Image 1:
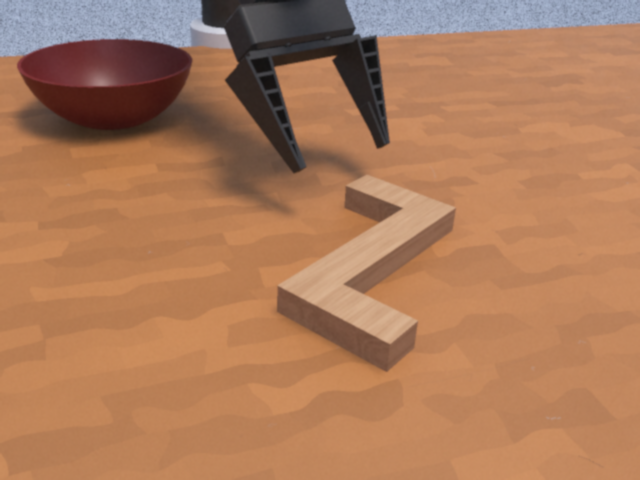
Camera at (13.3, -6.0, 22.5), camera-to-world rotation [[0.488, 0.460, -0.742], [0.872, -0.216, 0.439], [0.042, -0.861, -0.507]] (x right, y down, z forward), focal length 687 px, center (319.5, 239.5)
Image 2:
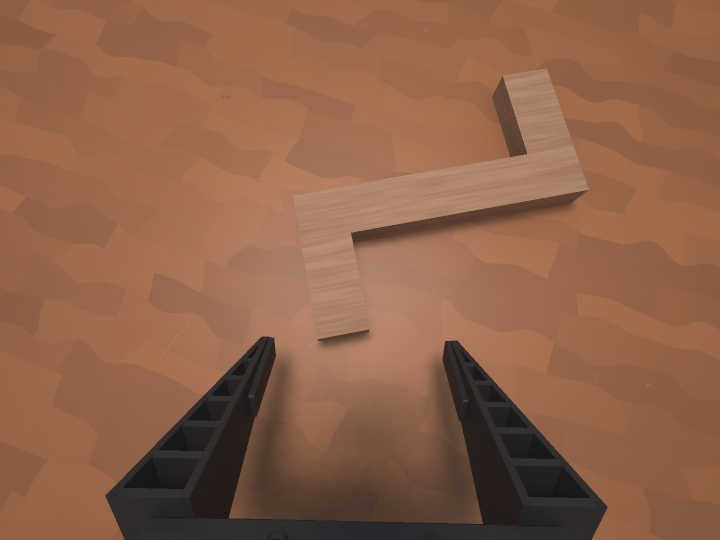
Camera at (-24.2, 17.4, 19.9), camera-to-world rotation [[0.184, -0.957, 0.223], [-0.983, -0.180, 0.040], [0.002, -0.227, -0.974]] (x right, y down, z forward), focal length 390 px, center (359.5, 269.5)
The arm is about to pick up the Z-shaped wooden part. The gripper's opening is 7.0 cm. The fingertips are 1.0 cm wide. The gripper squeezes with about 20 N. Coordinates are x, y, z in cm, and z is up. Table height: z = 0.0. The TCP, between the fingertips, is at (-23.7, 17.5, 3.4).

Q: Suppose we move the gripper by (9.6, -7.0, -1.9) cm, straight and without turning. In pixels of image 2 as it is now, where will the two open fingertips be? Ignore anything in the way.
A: (460, 185) and (597, 188)

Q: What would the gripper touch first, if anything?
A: The Z-shaped wooden part
